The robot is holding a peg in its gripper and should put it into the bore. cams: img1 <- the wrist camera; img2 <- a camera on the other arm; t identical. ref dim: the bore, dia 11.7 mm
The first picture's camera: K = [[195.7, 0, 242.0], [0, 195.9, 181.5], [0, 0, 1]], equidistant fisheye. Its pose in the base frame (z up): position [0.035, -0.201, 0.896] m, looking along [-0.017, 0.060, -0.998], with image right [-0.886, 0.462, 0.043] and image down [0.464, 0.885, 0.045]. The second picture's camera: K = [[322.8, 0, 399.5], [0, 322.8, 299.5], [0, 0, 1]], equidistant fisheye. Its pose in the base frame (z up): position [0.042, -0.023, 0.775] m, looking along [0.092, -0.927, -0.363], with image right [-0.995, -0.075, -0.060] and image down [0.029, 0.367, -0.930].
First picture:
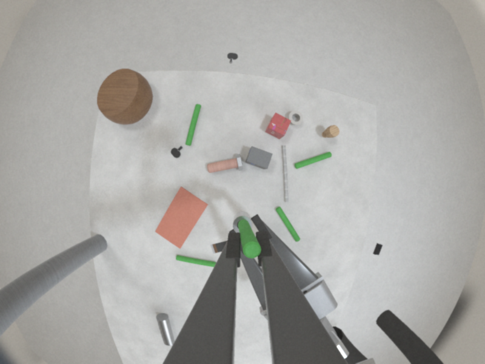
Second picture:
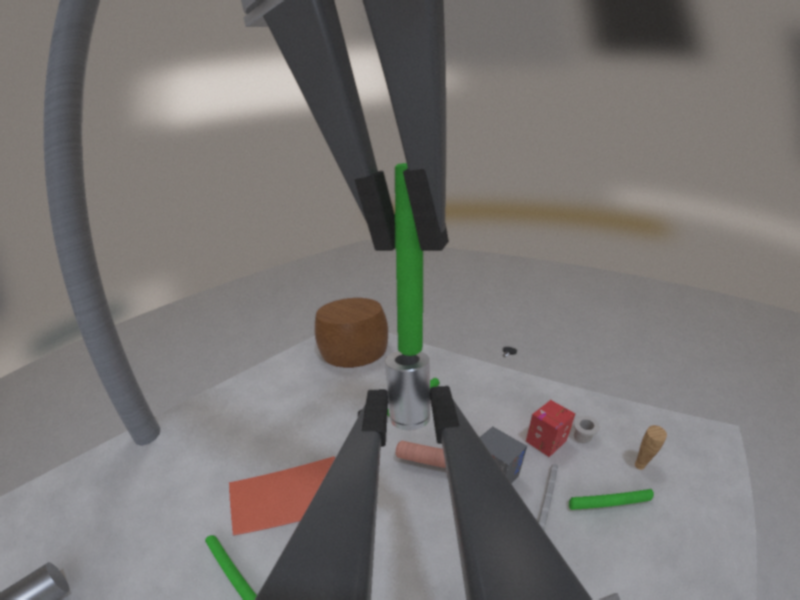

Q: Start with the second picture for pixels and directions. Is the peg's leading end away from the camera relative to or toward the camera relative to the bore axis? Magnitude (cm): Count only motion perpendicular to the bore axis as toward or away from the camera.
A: 0.1 cm away

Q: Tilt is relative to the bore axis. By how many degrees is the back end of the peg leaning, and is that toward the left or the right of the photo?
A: 2°, toward the right.

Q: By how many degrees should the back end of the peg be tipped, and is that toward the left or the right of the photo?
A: 2°, toward the left.

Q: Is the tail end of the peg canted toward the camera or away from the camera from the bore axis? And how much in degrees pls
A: 2° toward

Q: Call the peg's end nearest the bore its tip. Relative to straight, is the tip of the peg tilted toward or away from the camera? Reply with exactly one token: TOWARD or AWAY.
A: AWAY

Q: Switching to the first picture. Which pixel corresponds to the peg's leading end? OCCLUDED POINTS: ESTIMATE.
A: (243, 224)

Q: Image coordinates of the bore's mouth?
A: (242, 225)

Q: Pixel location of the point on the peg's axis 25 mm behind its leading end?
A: (245, 230)

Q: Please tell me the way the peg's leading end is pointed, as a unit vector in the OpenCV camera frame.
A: [-0.06, 0.01, 1.00]

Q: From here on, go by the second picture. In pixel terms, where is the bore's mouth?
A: (407, 359)

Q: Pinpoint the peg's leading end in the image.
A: (410, 351)

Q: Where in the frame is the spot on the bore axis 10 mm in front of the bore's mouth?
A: (406, 339)

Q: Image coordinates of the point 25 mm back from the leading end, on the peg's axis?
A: (409, 299)

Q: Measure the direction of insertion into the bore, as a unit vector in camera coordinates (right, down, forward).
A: [0.06, 0.95, 0.30]

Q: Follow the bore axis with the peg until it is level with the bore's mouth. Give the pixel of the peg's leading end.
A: (410, 358)

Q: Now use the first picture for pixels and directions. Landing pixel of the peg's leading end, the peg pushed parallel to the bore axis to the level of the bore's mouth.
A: (243, 223)

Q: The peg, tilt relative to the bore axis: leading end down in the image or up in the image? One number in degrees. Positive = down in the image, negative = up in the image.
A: 0

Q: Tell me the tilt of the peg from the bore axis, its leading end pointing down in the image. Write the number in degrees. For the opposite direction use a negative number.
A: 0
